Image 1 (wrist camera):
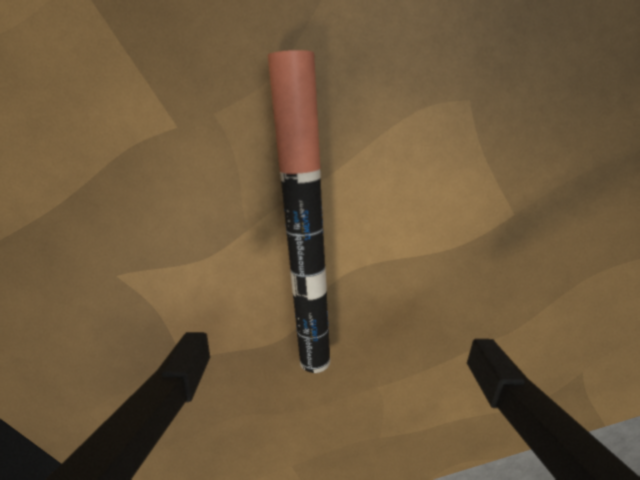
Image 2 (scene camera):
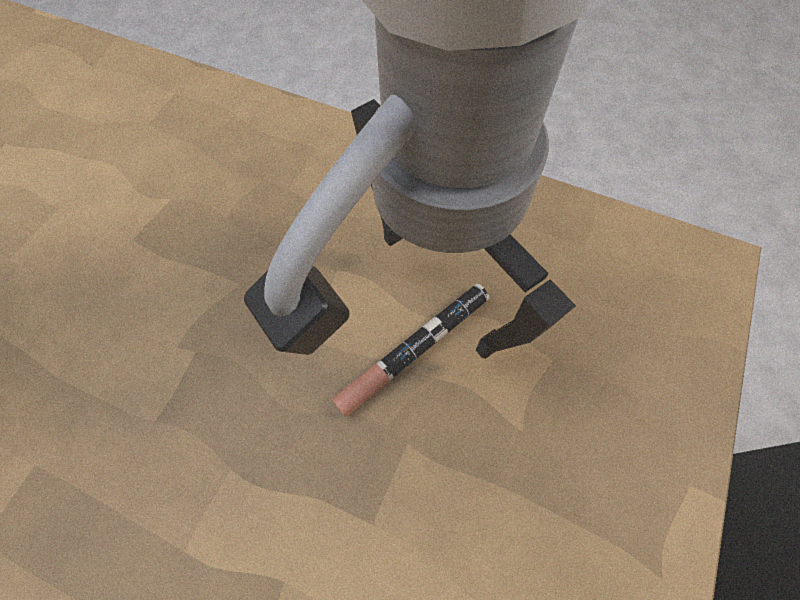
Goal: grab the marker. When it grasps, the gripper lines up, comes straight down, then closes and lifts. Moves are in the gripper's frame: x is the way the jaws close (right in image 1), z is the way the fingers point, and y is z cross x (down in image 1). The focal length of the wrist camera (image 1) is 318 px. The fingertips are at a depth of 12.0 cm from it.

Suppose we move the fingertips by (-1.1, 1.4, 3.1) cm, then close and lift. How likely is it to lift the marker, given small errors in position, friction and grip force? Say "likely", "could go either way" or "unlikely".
could go either way

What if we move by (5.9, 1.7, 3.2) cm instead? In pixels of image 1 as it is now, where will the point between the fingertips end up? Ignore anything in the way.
(453, 331)
